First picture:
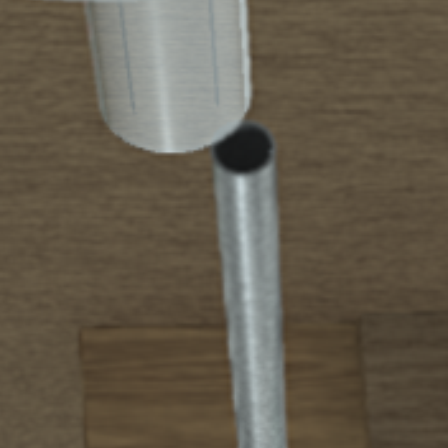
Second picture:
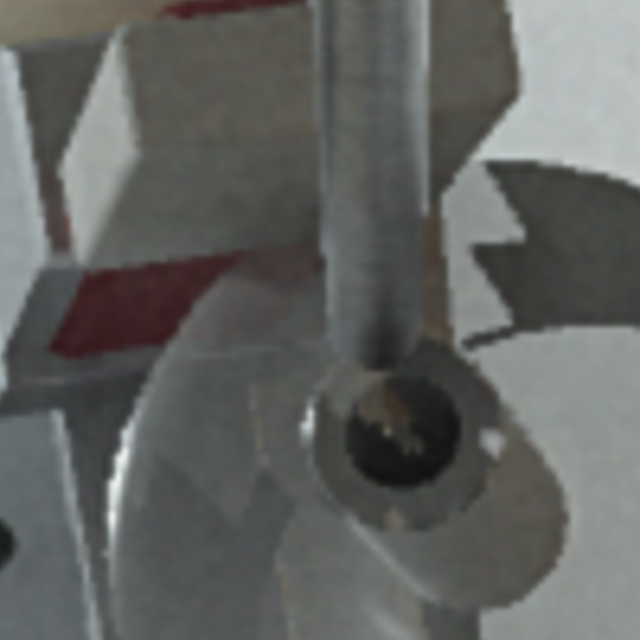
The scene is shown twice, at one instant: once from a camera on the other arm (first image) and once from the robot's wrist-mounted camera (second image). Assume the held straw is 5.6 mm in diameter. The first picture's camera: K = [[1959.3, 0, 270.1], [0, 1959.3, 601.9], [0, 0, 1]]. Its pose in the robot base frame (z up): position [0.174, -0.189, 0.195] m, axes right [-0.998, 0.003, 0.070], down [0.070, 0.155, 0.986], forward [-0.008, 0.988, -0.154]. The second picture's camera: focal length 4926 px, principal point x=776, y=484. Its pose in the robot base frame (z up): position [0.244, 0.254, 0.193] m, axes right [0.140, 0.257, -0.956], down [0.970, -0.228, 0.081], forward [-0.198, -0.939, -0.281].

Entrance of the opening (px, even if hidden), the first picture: x=175, y=98
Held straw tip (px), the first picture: x=242, y=147
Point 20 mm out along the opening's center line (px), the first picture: x=190, y=254
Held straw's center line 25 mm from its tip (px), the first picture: x=252, y=289
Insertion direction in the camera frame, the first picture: [-0.03, -0.49, -0.87]
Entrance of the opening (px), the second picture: x=402, y=432
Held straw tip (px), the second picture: x=375, y=325
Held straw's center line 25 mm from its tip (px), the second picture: x=373, y=214
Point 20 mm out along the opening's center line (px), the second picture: x=346, y=364
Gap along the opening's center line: 6.4 mm
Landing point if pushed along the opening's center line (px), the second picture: x=392, y=348
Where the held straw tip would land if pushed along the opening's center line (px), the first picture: x=239, y=93
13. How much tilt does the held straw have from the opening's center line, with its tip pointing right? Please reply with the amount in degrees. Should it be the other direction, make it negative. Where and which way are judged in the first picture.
0
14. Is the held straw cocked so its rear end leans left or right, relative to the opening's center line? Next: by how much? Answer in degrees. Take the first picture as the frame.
0°
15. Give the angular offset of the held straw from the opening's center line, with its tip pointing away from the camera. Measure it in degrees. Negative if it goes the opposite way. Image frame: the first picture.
-10
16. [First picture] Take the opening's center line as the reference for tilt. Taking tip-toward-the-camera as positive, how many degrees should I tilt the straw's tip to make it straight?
-10 degrees
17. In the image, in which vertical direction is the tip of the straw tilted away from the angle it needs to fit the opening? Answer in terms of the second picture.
Down
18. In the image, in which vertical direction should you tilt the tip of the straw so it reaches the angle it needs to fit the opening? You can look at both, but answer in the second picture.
Up
